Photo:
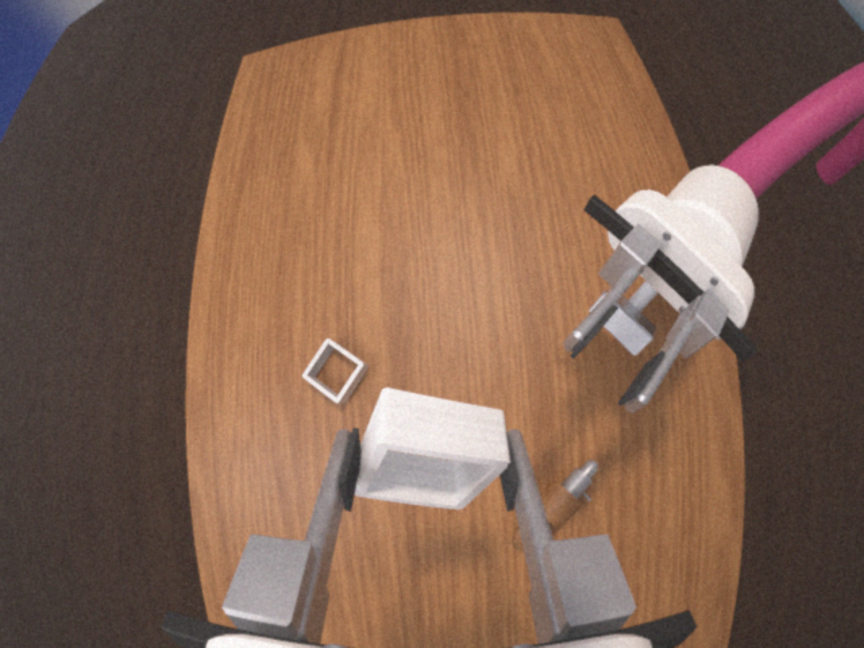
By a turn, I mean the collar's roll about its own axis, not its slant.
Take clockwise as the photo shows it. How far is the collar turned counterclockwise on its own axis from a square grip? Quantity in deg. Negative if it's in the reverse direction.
-18
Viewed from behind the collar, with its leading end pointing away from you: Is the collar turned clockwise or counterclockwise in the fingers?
Clockwise
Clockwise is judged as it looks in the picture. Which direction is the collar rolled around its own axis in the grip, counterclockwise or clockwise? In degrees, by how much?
18° clockwise
